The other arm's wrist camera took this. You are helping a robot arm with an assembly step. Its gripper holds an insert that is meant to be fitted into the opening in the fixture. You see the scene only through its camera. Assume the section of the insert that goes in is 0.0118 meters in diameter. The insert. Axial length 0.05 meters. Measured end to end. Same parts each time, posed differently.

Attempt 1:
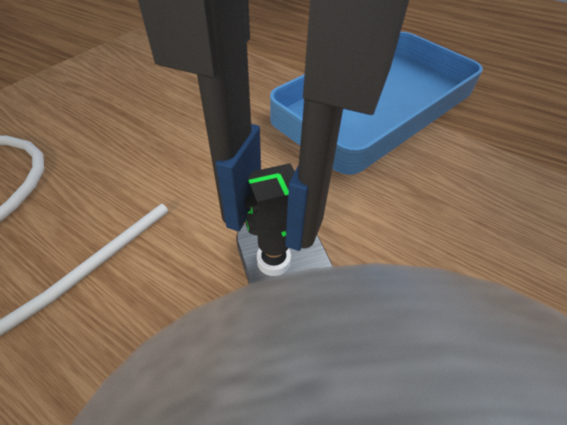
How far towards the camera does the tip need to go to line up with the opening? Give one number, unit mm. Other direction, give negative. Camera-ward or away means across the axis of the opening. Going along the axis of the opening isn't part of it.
0.0
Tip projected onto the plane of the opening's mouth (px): [273, 254]
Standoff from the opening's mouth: 5.1 mm

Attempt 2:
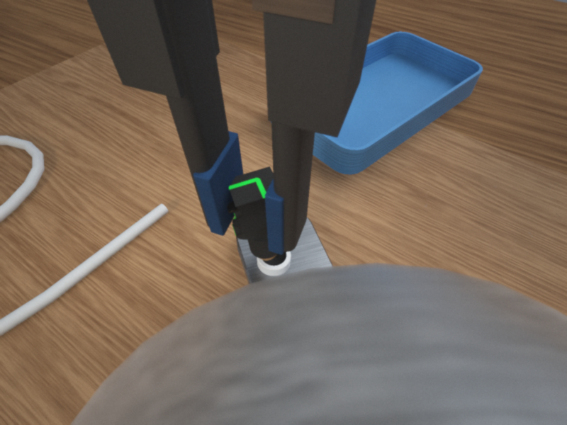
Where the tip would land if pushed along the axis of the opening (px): [267, 254]
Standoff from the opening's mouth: 2.3 mm

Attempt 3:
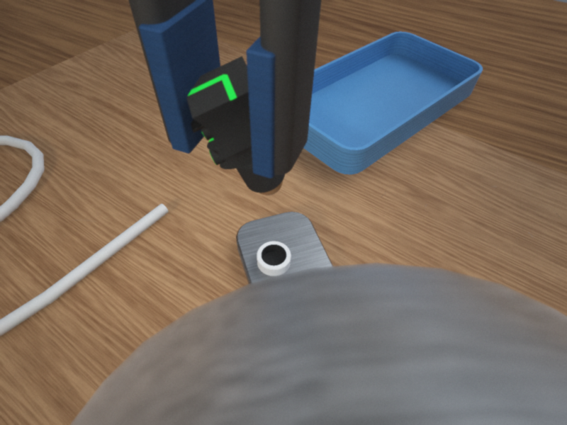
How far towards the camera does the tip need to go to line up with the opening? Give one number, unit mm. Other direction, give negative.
-2.3
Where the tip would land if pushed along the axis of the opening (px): [270, 258]
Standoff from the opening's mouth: 55.2 mm
